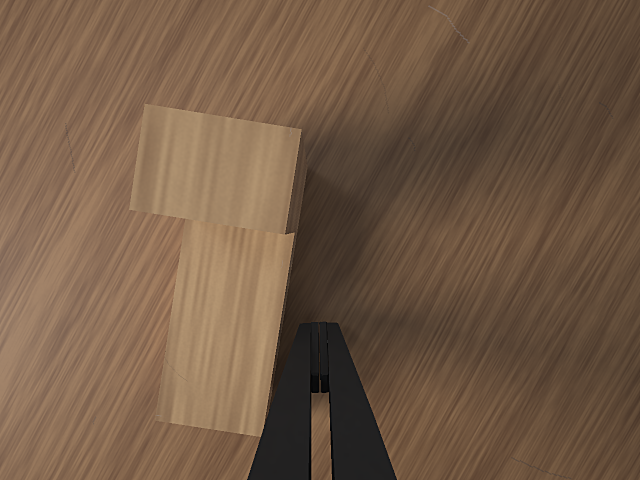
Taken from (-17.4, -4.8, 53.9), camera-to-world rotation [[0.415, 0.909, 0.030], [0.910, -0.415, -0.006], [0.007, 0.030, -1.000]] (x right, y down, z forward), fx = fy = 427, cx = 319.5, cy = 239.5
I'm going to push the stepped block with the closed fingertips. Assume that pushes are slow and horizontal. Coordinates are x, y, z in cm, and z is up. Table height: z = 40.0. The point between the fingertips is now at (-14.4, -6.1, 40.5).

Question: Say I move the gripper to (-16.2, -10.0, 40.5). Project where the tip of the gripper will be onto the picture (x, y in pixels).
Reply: (182, 329)

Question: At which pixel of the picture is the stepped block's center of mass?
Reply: (234, 252)

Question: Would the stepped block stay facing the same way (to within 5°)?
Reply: No.
